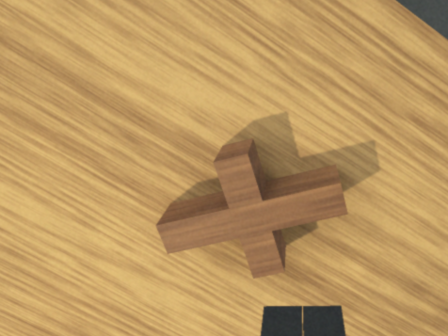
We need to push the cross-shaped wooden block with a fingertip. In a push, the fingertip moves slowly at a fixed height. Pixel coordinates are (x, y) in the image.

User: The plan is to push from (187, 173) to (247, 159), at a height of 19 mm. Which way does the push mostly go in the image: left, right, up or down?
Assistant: right

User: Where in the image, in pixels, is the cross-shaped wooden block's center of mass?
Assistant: (253, 208)

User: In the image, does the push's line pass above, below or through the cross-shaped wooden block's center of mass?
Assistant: Above it

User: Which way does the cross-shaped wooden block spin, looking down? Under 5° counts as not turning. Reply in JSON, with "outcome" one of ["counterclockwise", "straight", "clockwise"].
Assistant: {"outcome": "clockwise"}
